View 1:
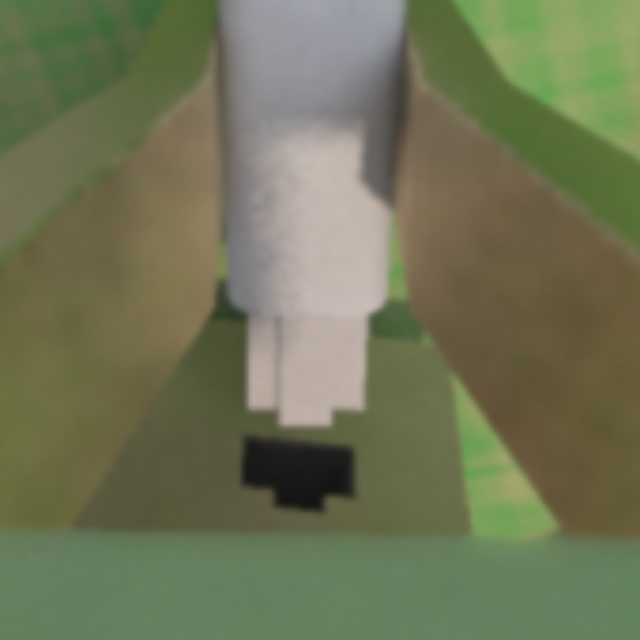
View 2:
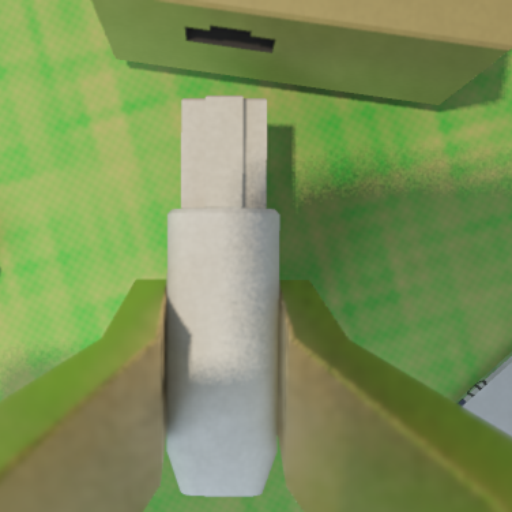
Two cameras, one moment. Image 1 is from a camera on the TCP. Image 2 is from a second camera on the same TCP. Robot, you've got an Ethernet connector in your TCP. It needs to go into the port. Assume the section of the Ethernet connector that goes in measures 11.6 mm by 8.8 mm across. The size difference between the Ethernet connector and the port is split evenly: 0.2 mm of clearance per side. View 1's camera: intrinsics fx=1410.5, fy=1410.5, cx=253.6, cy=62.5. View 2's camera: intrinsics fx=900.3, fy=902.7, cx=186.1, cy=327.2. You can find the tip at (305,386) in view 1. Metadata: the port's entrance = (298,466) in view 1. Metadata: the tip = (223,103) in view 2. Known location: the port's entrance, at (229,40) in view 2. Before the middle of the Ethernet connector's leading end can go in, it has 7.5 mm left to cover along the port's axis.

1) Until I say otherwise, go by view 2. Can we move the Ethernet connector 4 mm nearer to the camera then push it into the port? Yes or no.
No. Tilt the Ethernet connector's tail end 8 degrees to the left, pivoting on its tip. Then make that move, and slide it straight in.
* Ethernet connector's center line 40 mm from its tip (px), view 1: (310,67)
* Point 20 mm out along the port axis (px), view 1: (329,329)
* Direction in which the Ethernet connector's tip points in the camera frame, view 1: [0.01, 0.83, 0.55]
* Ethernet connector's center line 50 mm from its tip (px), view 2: (221,459)
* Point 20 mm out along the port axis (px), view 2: (207,188)
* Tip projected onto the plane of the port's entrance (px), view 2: (231,48)
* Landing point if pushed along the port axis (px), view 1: (295,435)
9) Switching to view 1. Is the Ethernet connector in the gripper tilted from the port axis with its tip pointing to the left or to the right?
Right
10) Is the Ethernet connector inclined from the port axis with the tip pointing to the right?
Yes
